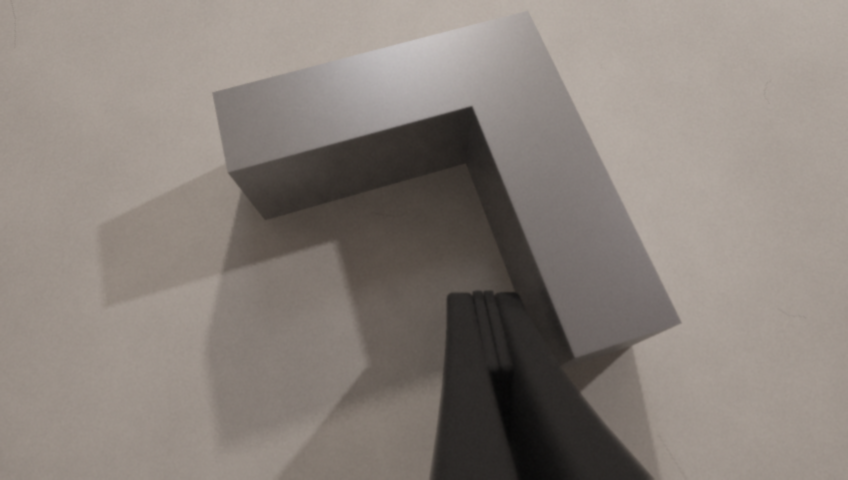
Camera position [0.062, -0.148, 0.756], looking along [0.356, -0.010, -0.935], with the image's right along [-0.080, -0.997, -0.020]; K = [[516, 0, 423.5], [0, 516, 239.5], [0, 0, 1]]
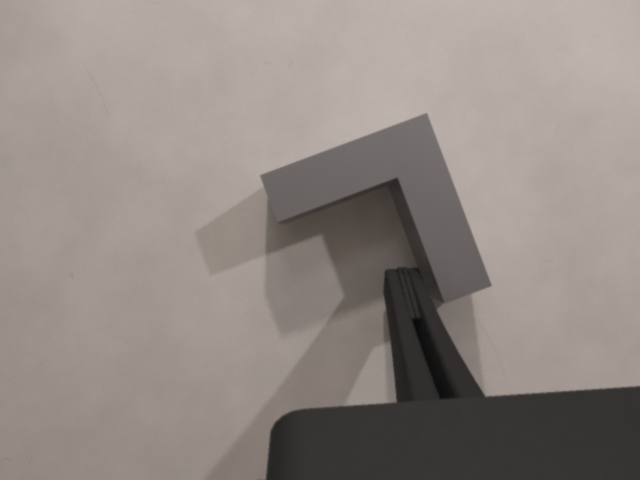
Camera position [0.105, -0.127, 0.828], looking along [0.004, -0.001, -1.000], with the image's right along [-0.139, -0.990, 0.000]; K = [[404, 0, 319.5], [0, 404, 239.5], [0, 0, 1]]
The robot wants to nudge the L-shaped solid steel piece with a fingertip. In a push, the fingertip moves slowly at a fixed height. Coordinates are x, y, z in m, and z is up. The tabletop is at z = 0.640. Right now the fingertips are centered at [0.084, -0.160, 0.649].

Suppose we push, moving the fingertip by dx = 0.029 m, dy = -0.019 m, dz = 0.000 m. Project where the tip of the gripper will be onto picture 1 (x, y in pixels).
[550, 191]

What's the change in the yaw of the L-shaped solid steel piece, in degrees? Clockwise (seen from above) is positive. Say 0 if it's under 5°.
-31

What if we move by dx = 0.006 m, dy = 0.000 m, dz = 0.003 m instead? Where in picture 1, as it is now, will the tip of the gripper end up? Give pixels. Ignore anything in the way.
[479, 289]

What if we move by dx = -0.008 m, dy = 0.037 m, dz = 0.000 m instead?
[306, 377]
